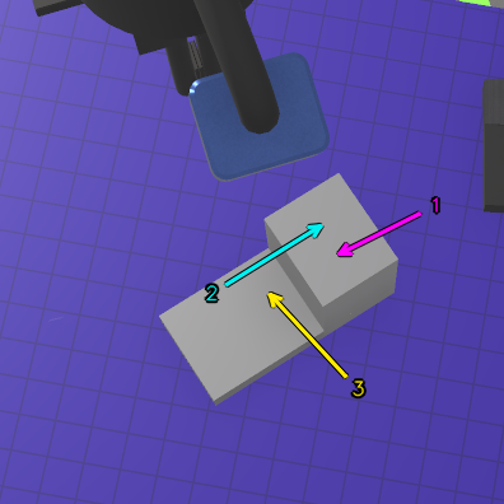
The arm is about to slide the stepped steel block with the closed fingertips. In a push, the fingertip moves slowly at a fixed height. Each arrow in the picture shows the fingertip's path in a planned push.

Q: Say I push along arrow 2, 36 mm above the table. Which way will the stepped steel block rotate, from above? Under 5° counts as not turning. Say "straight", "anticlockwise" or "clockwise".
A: clockwise
